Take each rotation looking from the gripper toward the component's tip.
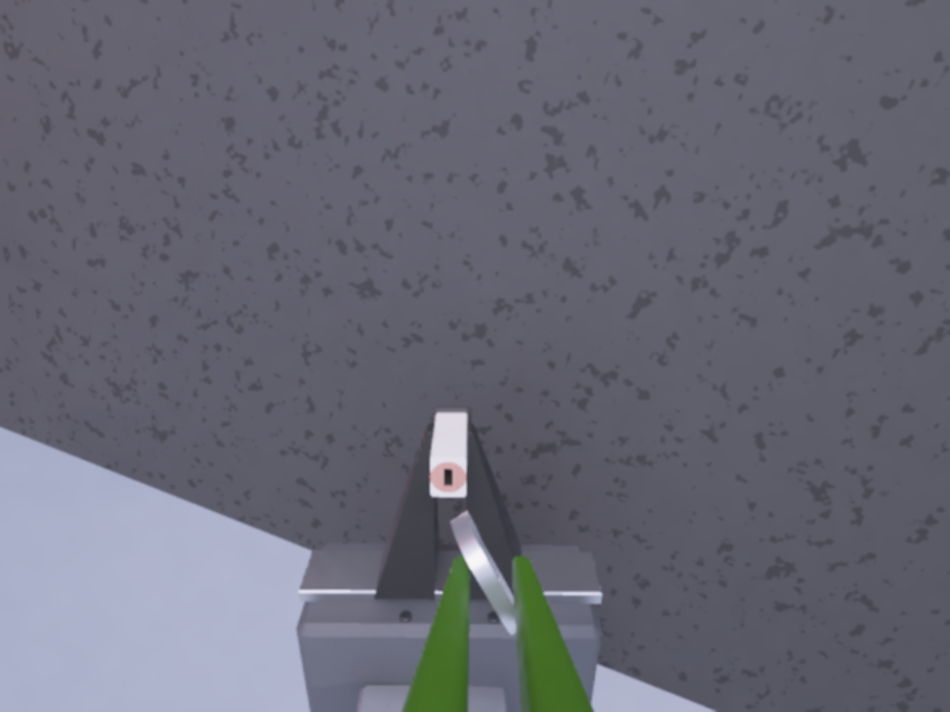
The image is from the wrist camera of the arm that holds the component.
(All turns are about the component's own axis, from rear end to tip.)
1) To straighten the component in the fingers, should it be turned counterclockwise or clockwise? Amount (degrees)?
Clockwise, 30°

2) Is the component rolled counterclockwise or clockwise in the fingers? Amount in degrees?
Counterclockwise, 30°
